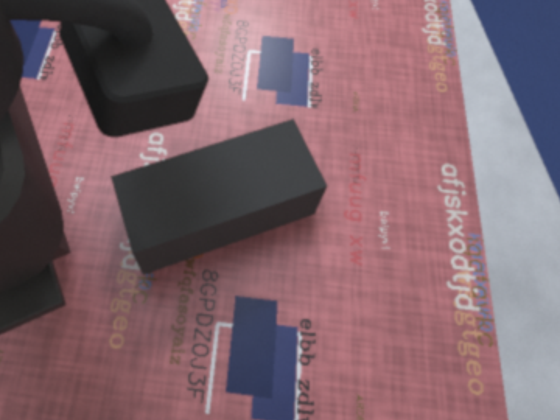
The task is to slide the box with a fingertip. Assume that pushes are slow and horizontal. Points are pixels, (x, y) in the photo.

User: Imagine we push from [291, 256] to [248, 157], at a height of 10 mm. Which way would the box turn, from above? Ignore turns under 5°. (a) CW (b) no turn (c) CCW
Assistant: c
